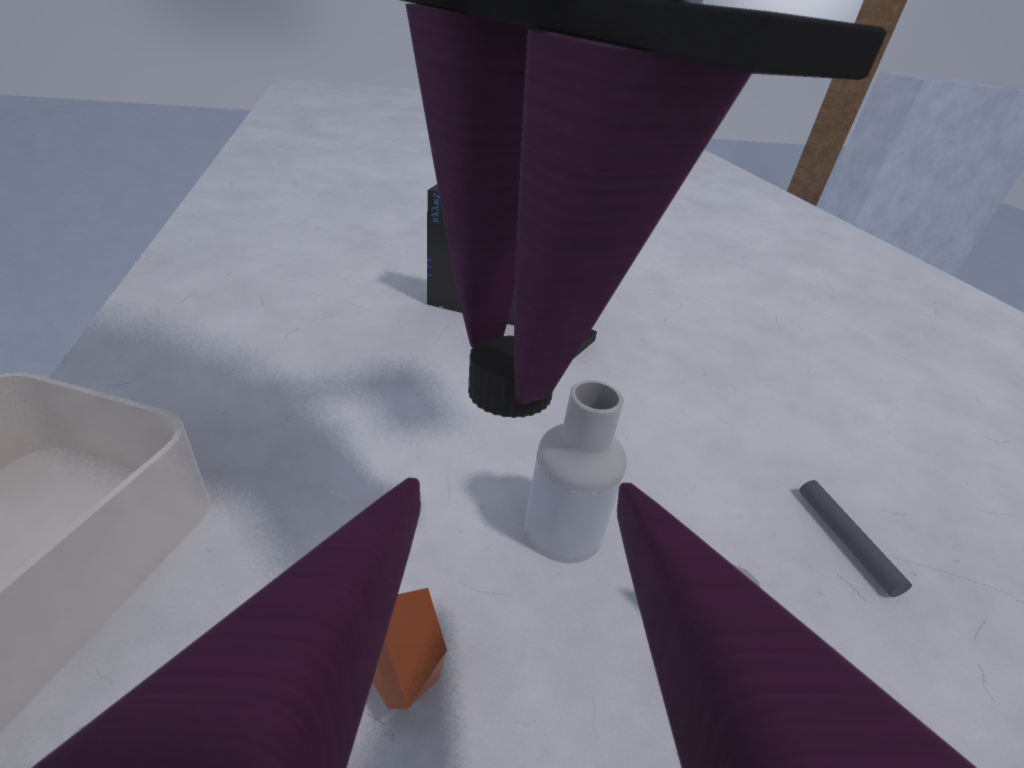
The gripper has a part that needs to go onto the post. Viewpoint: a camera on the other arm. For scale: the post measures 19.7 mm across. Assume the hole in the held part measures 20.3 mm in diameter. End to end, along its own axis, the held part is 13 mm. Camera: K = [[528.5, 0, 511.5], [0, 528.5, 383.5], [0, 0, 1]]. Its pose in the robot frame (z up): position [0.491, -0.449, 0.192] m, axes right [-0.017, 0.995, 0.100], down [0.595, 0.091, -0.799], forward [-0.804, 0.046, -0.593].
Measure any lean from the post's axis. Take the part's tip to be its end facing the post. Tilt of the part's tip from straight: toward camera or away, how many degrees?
Toward, 4°
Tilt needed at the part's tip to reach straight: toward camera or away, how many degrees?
Away, 4°
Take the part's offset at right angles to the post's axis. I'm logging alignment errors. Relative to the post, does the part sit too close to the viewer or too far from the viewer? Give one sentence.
It sits too close to the viewer.
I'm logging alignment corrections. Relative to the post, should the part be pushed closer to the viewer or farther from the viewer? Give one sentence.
It should be pushed farther from the viewer.
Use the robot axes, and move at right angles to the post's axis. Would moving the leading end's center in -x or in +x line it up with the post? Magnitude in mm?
-x, 22.9 mm
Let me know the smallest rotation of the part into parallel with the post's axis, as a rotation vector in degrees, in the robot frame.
[-1, 4, 0]
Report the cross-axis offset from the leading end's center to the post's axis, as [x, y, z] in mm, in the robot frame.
[-22.9, 32.9, 0.0]
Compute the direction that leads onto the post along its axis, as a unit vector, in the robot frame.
[0.00, 0.00, -1.00]
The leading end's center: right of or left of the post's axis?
Left
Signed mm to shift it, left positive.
-28.7 mm
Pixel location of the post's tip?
(597, 395)
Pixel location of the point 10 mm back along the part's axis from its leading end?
(512, 365)
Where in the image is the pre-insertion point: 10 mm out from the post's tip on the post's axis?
(602, 373)
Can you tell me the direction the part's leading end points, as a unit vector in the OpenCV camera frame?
[-0.08, 0.84, 0.54]
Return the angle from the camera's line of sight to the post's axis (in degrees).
54°
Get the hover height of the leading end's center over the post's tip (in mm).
15.1 mm
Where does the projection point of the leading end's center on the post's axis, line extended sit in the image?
(605, 361)
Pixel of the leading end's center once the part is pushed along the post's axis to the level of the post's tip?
(505, 429)
